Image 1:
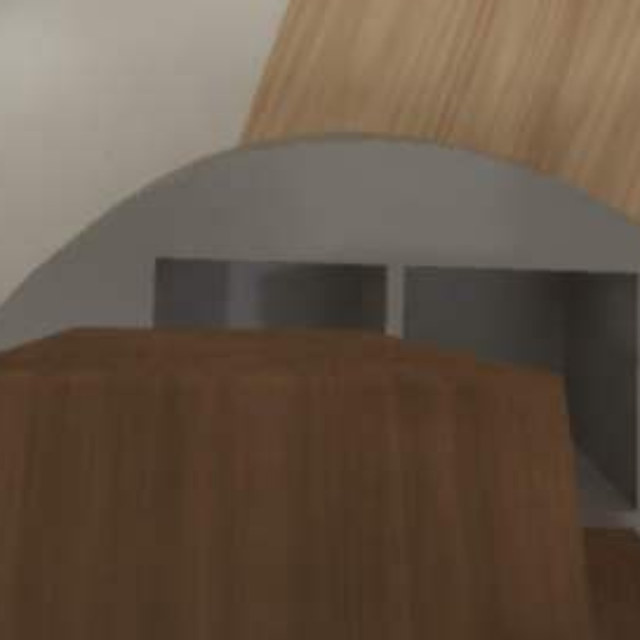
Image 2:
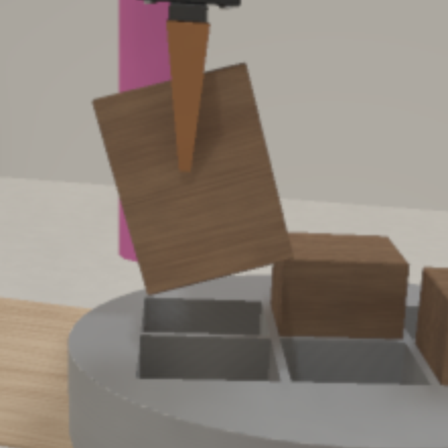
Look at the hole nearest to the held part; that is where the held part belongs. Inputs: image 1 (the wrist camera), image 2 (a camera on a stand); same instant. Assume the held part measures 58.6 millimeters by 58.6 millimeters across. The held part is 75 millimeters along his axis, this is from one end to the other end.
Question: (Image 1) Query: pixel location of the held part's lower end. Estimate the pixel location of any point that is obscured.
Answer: (217, 495)
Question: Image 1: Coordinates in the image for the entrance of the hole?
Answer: (267, 379)
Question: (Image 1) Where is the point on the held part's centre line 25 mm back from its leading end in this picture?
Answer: (225, 545)
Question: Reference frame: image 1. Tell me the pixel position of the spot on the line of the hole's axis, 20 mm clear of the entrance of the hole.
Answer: (269, 418)
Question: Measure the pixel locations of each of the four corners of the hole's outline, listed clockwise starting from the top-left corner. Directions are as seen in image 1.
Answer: (155, 257), (387, 264), (382, 502), (147, 494)
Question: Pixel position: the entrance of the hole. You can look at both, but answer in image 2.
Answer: (207, 357)
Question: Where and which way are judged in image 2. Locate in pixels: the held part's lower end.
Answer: (219, 266)
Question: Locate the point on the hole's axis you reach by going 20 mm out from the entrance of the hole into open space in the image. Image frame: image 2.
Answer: (208, 312)
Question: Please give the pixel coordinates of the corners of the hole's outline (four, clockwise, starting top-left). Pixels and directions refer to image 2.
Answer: (140, 334), (270, 338), (281, 381), (135, 378)
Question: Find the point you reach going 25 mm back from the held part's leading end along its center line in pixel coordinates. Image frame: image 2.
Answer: (203, 207)
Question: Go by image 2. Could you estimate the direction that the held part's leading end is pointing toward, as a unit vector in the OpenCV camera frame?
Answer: [0.23, 0.93, 0.29]
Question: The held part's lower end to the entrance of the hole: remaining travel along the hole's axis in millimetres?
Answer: 42.6 mm
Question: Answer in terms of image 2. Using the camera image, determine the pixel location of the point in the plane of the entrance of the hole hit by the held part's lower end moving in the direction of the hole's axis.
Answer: (216, 364)
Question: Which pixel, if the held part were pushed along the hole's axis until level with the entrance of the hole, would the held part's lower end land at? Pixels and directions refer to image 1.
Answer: (228, 392)
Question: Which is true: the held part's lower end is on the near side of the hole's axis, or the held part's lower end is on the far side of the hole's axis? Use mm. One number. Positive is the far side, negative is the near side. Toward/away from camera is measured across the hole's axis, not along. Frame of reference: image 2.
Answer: -9.9
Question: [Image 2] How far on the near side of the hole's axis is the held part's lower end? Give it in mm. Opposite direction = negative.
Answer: 9.9
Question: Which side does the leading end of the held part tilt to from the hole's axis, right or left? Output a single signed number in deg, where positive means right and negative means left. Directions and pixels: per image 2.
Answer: 17
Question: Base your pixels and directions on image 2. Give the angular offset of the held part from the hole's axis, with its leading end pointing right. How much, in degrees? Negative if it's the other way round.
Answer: 17
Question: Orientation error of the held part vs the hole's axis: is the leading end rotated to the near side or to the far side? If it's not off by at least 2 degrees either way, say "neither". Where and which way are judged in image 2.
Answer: Near side
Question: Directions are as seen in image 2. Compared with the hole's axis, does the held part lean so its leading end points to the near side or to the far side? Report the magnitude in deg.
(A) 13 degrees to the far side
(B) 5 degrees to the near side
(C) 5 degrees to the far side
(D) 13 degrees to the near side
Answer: B
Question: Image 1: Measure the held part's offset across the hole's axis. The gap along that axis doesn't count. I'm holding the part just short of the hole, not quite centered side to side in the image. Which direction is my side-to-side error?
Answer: Leftward.
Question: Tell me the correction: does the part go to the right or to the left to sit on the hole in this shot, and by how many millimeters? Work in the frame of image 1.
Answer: To the right, 10.0 millimeters
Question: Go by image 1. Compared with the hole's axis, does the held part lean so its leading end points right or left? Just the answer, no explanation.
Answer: Left
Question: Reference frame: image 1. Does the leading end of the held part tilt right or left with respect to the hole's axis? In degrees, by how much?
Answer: Left, 6 degrees
